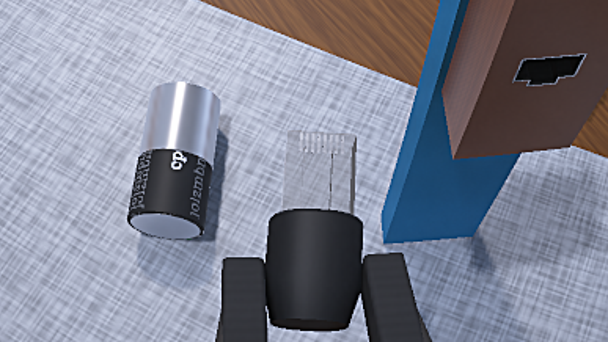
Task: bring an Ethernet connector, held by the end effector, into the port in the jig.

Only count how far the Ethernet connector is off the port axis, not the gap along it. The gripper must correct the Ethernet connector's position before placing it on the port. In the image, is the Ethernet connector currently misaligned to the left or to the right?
To the left
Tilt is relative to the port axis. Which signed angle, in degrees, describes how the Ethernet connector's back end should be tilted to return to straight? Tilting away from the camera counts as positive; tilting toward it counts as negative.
-3°
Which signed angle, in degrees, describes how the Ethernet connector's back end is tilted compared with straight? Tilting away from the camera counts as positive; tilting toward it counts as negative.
+3°
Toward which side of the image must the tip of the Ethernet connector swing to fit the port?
Left
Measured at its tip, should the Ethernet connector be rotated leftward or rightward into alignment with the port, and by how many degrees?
Leftward, 7°
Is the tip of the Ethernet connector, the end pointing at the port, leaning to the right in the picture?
Yes
